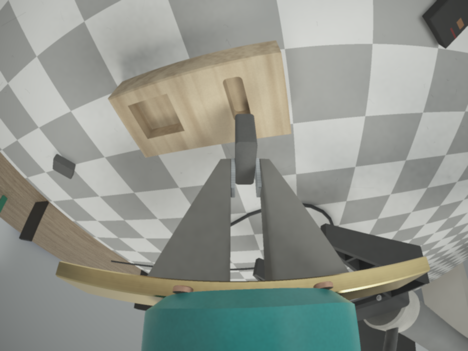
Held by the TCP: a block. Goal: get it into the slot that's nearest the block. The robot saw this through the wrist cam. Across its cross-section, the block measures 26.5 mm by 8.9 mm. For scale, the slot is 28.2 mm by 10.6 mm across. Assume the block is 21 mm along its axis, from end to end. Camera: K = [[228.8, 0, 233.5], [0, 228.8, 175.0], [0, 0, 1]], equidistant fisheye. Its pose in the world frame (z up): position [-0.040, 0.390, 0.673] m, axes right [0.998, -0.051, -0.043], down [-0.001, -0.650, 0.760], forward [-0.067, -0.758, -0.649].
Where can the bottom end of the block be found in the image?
(243, 135)
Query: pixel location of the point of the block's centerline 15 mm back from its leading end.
(244, 156)
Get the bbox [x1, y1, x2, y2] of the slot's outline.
[223, 77, 251, 120]
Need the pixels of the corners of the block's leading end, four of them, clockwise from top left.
(235, 113), (254, 113), (251, 155), (234, 155)
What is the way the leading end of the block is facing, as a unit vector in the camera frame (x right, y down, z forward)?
[0.00, -0.75, 0.66]
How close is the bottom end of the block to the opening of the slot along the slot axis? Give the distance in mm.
22 mm
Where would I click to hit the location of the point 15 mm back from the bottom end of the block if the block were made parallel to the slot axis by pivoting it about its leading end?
(243, 157)
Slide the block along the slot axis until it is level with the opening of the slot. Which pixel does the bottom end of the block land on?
(244, 111)
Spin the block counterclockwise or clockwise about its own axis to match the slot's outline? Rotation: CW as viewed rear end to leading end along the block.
Counterclockwise
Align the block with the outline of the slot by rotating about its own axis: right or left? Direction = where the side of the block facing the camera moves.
Left
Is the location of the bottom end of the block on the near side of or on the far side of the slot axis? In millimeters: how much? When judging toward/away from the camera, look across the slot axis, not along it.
7 mm to the far side
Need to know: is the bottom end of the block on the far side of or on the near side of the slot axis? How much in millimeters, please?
7 mm to the far side
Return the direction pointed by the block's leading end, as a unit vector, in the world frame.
[-0.04, -0.01, -1.00]
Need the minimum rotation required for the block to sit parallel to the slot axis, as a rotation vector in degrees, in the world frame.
[1, -2, 0]
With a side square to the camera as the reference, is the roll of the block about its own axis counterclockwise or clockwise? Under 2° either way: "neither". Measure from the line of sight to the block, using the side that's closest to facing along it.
Clockwise
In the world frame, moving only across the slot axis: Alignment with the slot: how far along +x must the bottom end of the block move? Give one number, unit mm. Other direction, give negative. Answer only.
-3
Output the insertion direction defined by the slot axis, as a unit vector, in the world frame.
[0.00, 0.00, -1.00]
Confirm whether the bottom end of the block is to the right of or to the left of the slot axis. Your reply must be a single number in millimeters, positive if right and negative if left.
+4
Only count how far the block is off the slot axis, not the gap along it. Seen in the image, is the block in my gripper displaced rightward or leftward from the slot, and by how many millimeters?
Rightward, 4 mm
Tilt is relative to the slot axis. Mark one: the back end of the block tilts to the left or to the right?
right
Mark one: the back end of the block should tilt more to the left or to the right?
left
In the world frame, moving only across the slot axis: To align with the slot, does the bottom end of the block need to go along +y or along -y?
+y
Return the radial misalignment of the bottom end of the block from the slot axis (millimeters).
8
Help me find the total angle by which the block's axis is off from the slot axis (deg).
3
